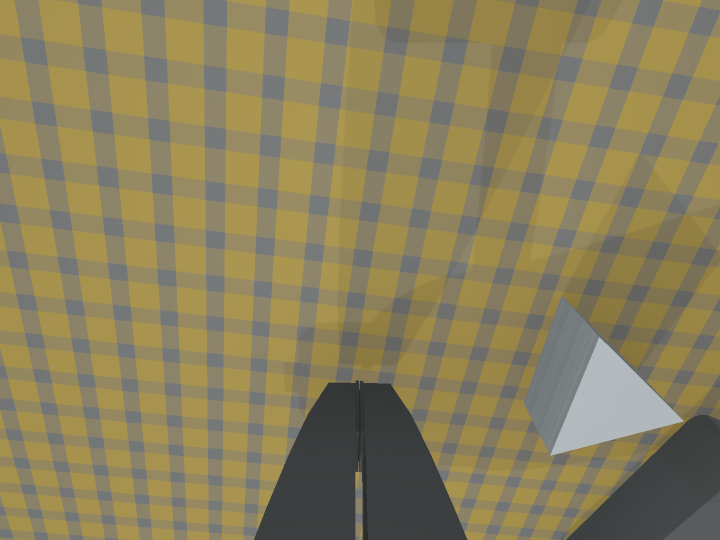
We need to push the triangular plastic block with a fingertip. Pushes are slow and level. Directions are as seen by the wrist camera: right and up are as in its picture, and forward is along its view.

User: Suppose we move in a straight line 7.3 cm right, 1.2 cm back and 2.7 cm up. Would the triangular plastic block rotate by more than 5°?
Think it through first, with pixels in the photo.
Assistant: The push goes from [358, 400] to [609, 321].
In the photo, it goes mostly right.
The center of mass is at [590, 381]. Projected to the push's height, it's at [586, 375].
The push's line passes above the center of mass.
Pushing right, above the center of mass, turns it clockwise.
Answer: Yes.
